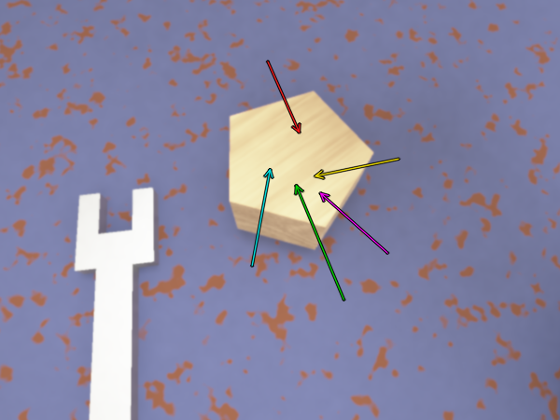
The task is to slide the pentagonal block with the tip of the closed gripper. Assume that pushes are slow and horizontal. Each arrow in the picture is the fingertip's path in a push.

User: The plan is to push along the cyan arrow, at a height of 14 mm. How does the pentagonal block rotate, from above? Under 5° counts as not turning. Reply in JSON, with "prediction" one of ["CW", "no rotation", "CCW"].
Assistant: {"prediction": "CW"}
